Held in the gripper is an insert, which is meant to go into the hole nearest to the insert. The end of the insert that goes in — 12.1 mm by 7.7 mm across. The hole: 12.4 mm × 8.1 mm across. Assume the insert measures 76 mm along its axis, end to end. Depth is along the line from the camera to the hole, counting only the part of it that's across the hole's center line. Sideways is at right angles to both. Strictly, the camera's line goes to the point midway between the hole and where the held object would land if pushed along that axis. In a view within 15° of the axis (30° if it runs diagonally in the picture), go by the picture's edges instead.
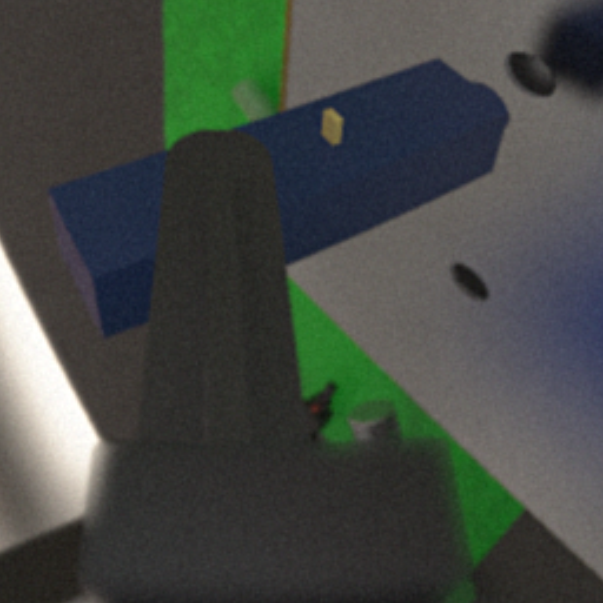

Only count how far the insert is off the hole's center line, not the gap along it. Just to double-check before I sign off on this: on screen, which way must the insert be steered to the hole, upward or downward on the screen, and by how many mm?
Upward, 1 mm

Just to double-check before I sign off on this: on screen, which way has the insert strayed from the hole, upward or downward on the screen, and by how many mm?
Downward, 1 mm

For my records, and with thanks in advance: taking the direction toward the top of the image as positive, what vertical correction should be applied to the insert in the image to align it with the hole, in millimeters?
+1 mm

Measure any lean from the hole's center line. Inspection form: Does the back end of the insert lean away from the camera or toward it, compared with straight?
The back end leans 5° away from the camera.

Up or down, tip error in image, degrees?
Down 2°

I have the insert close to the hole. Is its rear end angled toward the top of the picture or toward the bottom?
Top

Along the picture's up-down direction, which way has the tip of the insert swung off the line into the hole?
Downward

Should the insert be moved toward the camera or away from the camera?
toward the camera
